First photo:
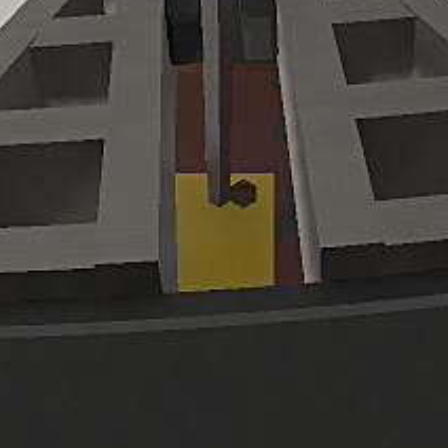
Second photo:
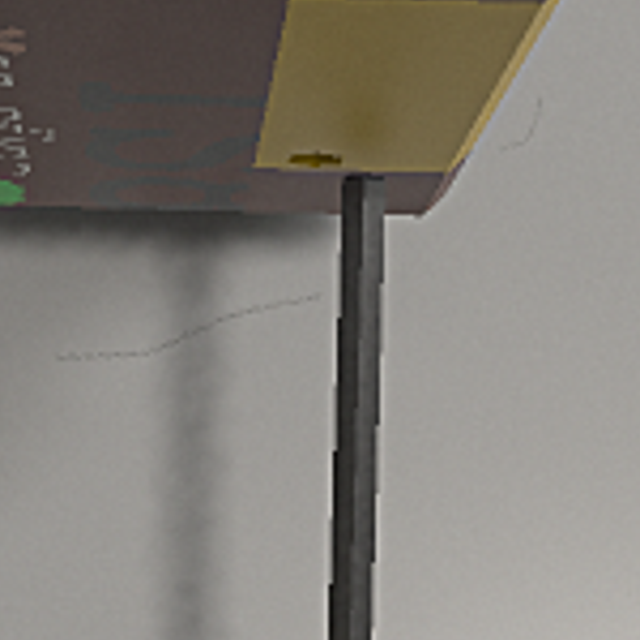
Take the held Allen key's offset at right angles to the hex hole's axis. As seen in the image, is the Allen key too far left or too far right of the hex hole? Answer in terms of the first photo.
Too far left

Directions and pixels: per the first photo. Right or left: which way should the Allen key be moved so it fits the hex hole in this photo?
right

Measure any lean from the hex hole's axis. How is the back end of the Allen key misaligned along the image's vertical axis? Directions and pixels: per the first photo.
Tilted up
